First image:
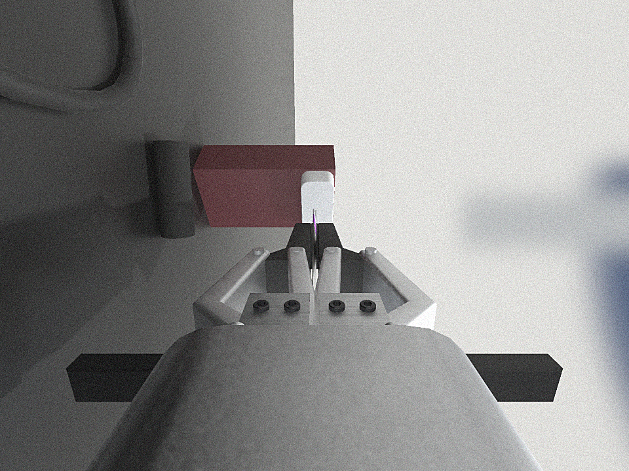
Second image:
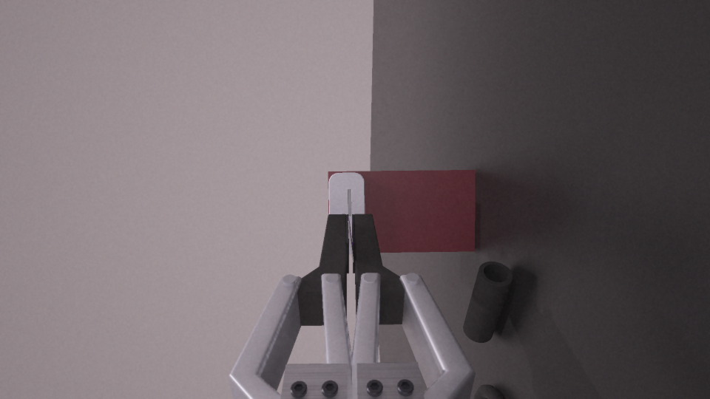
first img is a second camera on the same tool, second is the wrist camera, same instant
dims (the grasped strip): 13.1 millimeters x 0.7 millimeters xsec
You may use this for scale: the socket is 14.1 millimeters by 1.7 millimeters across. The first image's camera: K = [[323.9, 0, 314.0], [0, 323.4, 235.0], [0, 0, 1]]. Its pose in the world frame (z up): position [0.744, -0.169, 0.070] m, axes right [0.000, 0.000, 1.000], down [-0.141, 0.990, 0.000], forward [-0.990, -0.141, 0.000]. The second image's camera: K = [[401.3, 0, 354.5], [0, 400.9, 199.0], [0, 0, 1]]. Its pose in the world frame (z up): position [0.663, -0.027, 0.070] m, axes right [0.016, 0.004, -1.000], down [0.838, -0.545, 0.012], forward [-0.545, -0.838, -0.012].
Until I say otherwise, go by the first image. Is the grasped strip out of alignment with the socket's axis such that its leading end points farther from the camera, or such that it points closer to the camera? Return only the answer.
closer
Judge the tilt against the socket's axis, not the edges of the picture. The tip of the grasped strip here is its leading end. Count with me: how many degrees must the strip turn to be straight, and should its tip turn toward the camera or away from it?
2 degrees, away from the camera.
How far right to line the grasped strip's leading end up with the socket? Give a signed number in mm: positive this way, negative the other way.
-0.1
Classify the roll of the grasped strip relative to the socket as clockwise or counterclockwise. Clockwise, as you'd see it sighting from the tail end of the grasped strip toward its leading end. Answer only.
counterclockwise
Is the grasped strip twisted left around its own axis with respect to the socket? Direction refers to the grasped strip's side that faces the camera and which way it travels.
yes
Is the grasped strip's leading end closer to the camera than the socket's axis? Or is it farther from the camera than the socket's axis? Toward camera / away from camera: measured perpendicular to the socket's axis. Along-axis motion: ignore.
closer
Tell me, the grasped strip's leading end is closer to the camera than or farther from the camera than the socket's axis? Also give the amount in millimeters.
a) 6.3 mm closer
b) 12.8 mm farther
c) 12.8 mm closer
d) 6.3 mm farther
c
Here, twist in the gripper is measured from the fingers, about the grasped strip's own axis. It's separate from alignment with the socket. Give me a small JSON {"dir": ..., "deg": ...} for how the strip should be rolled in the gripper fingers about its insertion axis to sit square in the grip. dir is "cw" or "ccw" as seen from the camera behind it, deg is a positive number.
{"dir": "cw", "deg": 6}
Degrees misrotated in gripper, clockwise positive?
-6°
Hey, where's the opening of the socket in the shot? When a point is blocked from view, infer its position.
x=314, y=219
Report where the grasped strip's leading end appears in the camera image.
x=314, y=217
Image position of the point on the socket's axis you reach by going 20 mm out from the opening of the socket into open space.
x=314, y=242
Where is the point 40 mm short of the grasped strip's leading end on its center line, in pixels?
x=314, y=275
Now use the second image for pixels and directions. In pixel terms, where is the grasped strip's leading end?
x=350, y=230
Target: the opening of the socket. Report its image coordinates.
x=349, y=202
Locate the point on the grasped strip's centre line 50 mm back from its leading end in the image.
x=350, y=244
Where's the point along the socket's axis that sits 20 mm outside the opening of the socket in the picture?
x=349, y=205
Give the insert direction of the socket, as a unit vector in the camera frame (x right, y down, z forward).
[-0.01, -0.06, 1.00]
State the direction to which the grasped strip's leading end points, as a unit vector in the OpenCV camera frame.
[-0.02, -0.03, 1.00]
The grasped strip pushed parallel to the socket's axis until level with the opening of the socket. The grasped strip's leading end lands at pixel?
x=350, y=226
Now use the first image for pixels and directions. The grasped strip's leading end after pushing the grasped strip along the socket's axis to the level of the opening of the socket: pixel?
x=314, y=202
